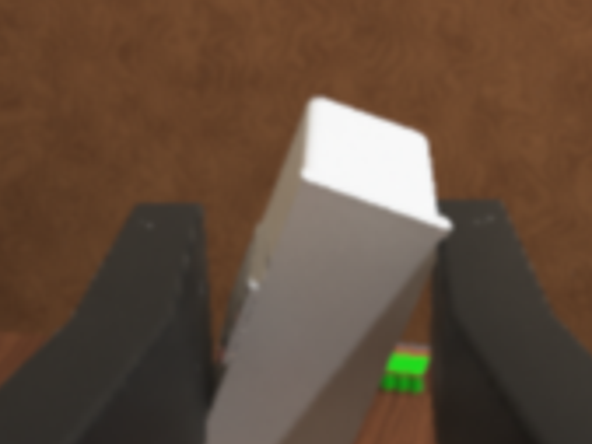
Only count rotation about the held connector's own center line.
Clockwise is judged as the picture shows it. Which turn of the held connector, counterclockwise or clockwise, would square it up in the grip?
Counterclockwise
